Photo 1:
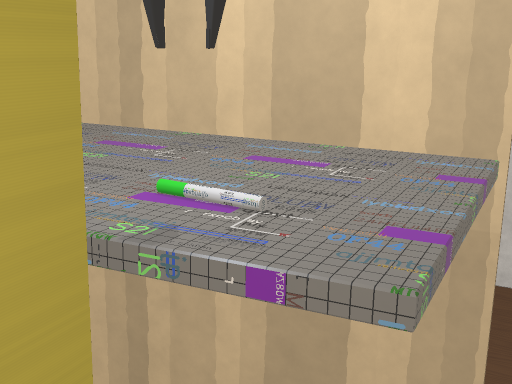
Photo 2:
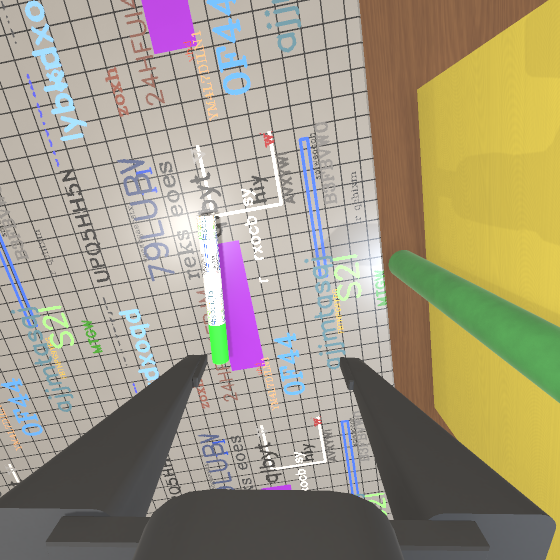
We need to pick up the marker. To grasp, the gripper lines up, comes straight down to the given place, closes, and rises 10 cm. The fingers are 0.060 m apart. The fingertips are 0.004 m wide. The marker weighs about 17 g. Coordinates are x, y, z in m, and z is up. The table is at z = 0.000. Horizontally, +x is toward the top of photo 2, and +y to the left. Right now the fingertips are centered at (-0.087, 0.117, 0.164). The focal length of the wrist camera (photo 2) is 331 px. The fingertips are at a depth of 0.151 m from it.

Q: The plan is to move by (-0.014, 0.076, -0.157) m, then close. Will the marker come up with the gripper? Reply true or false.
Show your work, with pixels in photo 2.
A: Open fingertips: (160, 285) and (225, 287)
Their height above the table: 0.007 m
Way in: clear.
The fingers overlap it by 0.009 m from their tips.
Width at the pads: 0.016 m
Once gripped, the pads press on it about 10° from head-on.
Weight: about 17 g
Center of mass: (213, 292), 0.005 m horizontally from the middle of where it's gripped
The pads can hold that.
Answer: true
